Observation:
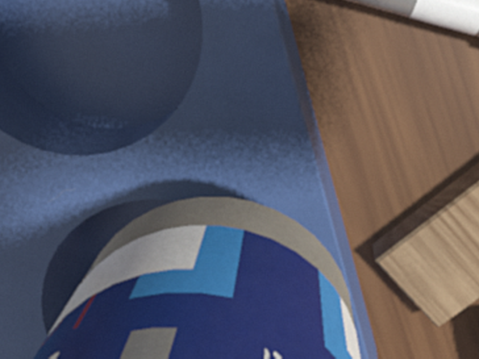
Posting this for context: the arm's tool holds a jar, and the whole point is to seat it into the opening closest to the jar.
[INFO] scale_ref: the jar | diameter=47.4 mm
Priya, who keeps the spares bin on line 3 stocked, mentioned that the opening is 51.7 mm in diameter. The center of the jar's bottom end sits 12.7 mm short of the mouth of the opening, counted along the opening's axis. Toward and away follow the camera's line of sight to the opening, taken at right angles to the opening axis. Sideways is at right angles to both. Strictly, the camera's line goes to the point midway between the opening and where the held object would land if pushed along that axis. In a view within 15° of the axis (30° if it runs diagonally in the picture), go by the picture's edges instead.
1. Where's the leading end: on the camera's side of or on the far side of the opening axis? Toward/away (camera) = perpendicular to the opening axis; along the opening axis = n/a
Camera's side
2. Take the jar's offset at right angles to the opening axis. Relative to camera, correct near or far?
Far
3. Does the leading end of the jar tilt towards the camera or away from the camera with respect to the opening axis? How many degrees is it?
Away, 1°
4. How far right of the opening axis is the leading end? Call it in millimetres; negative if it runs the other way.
9.8
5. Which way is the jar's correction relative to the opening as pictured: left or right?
Left
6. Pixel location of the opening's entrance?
(163, 316)
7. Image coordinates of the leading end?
(218, 316)
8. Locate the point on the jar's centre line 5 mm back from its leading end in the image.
(214, 335)
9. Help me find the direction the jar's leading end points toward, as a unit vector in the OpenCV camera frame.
[0.00, -0.18, 0.98]
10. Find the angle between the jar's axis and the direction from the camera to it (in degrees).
37°
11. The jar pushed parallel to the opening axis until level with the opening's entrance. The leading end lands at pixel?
(230, 274)
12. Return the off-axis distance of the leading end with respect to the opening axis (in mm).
17.5 mm
